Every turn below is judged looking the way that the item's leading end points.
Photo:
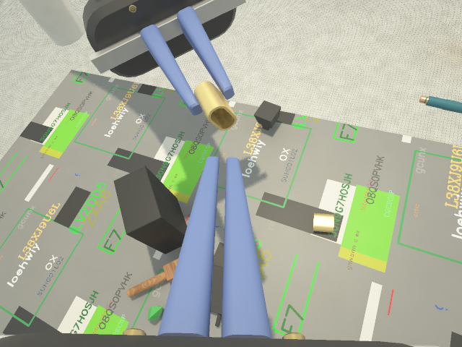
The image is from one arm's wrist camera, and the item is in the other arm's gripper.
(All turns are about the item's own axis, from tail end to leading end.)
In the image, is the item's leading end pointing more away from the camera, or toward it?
toward
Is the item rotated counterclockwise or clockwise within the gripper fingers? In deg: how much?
clockwise, 19 degrees
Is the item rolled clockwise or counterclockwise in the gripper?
clockwise
